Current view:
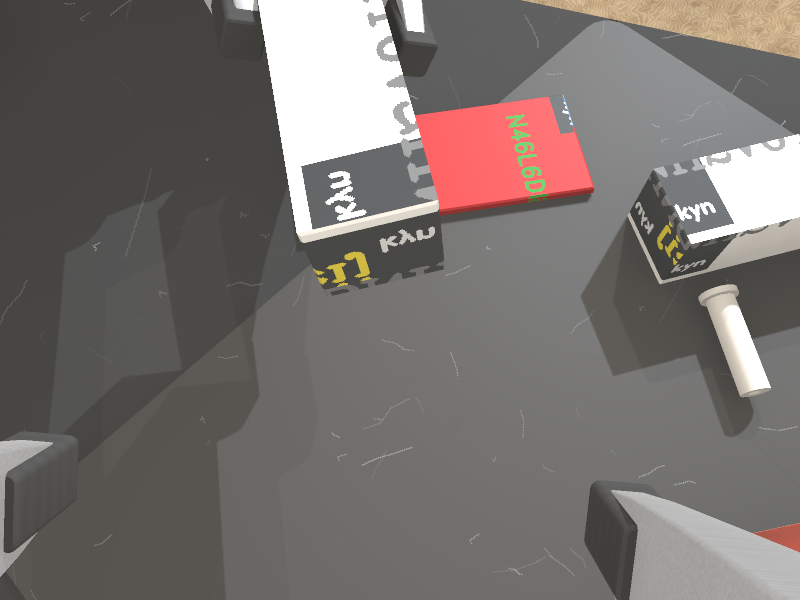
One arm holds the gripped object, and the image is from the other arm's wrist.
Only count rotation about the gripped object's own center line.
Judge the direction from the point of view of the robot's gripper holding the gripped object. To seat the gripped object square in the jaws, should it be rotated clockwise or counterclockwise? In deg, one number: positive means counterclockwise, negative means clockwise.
26.4

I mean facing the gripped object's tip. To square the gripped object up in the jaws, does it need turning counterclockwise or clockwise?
Clockwise

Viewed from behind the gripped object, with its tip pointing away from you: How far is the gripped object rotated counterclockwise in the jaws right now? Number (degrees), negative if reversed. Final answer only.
-26.4

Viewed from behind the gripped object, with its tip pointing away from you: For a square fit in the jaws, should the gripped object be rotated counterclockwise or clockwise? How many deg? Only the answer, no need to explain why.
26.4 deg counterclockwise
